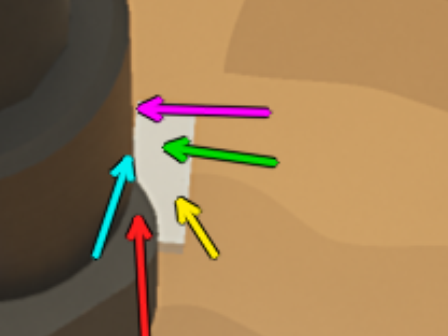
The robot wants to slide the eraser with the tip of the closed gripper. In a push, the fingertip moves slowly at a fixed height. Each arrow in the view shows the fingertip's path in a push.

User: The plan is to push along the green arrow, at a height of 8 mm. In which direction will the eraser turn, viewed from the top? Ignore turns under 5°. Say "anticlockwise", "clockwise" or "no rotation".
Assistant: anticlockwise
